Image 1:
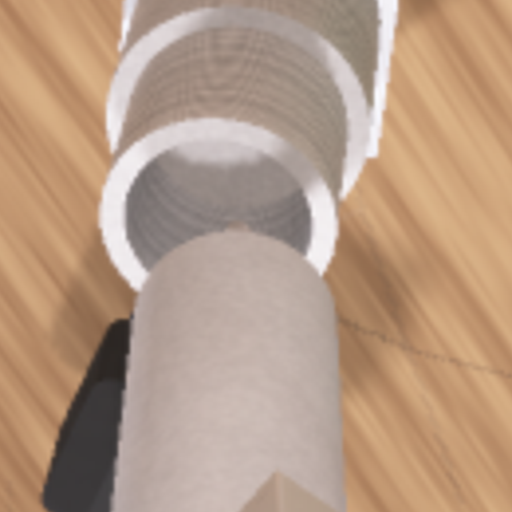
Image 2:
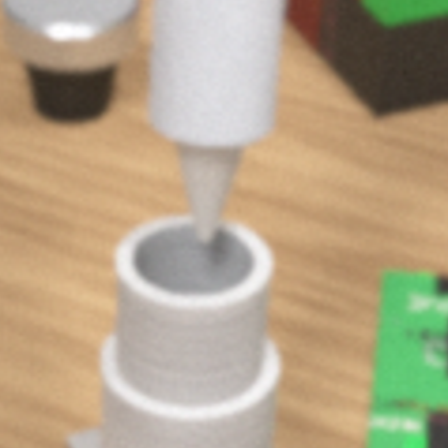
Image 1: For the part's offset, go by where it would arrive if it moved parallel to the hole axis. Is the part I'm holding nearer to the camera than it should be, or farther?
It's nearer than it should be.
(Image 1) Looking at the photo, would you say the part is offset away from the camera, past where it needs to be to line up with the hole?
No
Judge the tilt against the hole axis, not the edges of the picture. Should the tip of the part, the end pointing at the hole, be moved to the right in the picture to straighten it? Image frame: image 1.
Yes
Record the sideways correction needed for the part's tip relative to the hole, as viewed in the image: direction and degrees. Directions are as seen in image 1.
Right, 4°
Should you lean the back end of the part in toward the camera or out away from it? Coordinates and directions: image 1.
away
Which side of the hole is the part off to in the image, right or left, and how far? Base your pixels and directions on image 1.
Right, 1.8 mm
